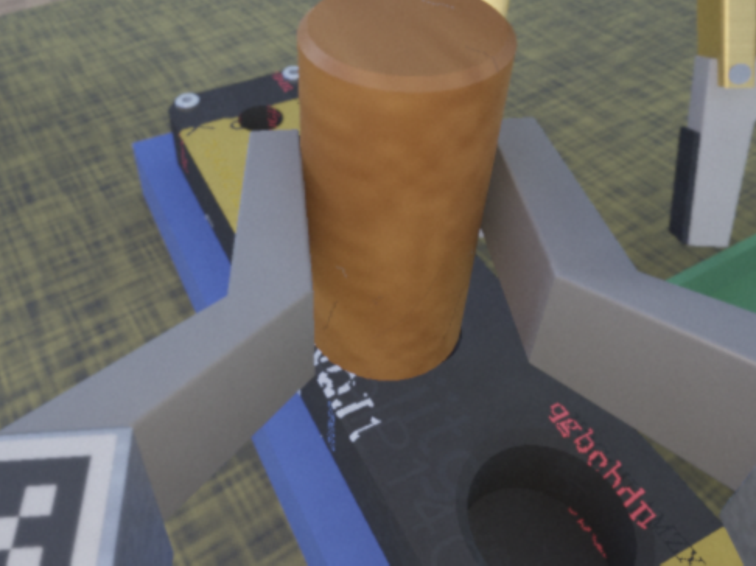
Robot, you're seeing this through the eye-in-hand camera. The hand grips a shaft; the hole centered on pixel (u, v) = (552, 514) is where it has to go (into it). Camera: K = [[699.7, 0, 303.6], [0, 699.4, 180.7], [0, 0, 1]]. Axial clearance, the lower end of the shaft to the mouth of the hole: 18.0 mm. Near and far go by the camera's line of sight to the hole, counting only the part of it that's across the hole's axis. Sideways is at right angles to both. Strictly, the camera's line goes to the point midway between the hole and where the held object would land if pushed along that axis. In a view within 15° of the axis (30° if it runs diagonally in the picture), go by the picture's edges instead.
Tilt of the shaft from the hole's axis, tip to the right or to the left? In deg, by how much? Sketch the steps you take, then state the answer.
Tip at (381, 318)
30 mm back along its center line: (394, 161)
If it were straight, that would be at (394, 160)
The difference has a component of 1.3 px to the right
At about 8.18 px/mm, that's 1.3 / 8.18 = 0.2 mm
Its top leans asin(0.2 / 30) = 0° that way
=> 0°

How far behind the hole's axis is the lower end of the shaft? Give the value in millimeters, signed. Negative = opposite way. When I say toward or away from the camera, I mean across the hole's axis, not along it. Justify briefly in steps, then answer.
Tip at (381, 318), hole at (552, 514)
Gap along the axis ≈ 18.0 mm
Pushed straight in, it lands at (376, 388)
Its miss has a component of 66.3 px away from the viewer
Scale that way ≈ 5.84 px/mm
Offset = 66.3 / 5.84 = 11.4 mm
=> 11.4
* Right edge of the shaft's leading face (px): (450, 337)
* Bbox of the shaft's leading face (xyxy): [312, 267, 452, 378]
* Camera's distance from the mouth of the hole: 11.6 cm
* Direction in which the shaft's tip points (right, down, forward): [0.02, 0.76, 0.65]
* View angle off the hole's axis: 29°
